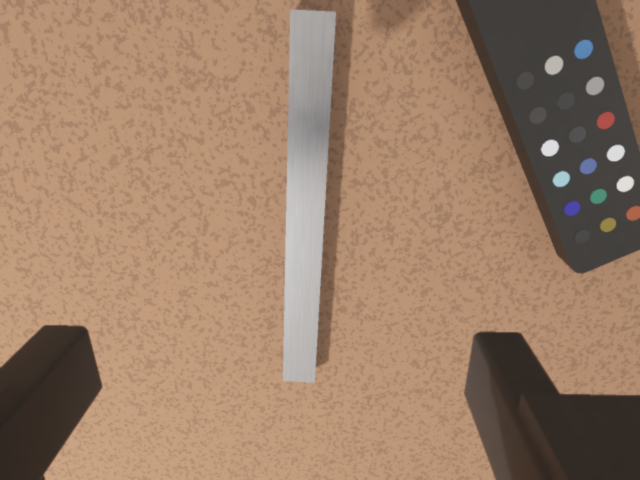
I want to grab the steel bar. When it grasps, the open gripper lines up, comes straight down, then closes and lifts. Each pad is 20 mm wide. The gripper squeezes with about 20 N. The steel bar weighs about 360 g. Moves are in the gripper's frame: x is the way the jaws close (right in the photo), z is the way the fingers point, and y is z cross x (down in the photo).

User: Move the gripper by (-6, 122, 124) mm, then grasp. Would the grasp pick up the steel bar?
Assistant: No.
